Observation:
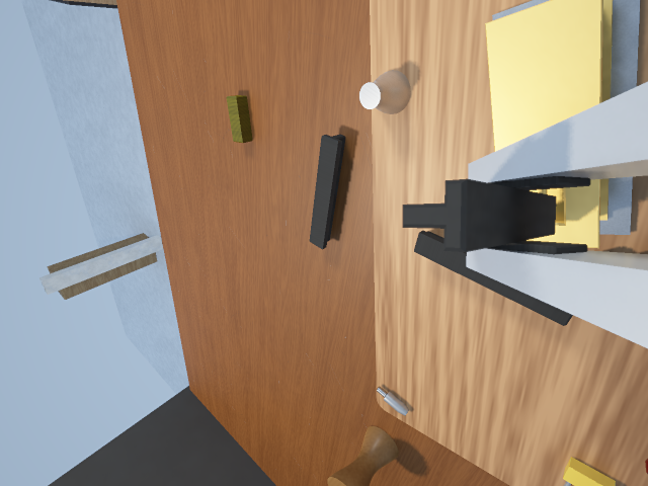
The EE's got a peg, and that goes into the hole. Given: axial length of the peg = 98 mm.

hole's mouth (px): (540, 205)
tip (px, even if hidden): (534, 215)
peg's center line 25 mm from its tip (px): (518, 215)
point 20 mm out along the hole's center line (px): (529, 219)
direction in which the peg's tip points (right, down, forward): [0.68, -0.05, 0.74]
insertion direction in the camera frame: [0.64, -0.36, 0.68]
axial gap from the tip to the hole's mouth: 7.3 mm
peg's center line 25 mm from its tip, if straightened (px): (519, 235)
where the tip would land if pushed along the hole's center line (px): (538, 210)
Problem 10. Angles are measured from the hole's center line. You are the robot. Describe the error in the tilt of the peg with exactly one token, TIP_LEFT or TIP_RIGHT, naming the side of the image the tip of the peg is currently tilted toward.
TIP_RIGHT
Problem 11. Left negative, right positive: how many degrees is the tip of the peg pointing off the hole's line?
5°
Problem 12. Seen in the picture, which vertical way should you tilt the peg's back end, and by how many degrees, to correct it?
Down, 18°
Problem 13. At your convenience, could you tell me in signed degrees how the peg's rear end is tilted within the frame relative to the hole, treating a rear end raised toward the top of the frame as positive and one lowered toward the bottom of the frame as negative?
+18°
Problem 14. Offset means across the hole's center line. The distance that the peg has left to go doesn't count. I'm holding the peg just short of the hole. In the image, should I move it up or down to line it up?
up
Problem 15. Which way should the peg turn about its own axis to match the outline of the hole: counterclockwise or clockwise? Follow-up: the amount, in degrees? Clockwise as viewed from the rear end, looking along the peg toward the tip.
0 degrees
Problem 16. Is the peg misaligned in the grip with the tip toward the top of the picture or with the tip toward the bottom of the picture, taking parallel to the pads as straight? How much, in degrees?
0 degrees
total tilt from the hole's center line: 18 degrees
